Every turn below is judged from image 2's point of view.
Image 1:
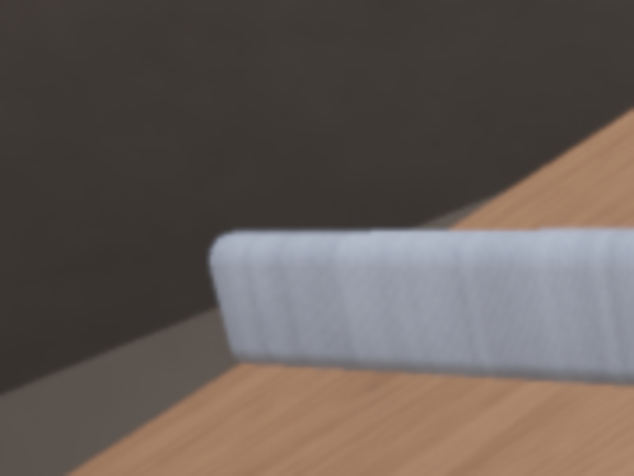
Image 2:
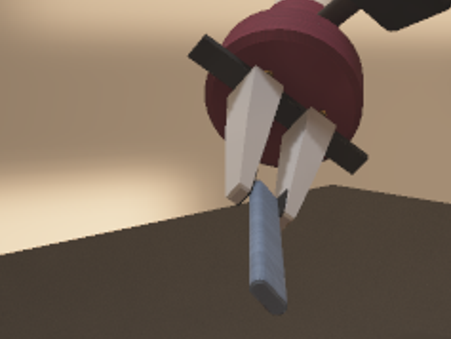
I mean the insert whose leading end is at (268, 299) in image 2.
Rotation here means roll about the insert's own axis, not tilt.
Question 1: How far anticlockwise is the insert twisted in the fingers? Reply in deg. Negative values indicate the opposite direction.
-16.1
